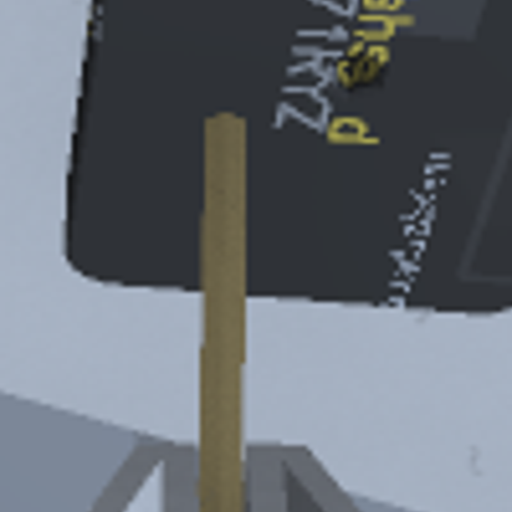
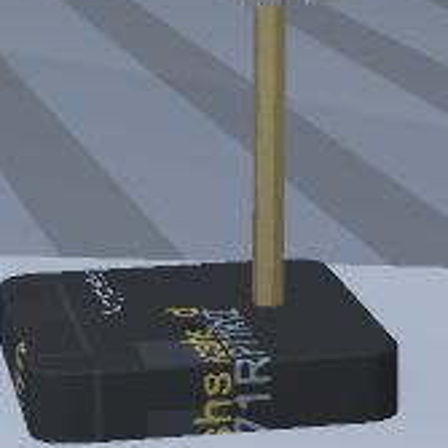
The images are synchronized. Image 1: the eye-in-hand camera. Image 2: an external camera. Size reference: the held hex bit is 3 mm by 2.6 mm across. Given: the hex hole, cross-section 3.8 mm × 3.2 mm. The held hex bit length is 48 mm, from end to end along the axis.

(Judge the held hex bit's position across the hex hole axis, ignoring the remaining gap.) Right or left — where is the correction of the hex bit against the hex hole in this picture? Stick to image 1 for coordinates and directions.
Right
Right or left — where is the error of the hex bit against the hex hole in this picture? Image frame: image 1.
Left
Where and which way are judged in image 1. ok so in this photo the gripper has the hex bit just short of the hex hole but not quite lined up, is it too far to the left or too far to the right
too far to the left
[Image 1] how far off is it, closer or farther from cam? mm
farther, 4.1 mm
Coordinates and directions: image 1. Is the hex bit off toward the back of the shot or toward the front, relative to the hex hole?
Toward the back
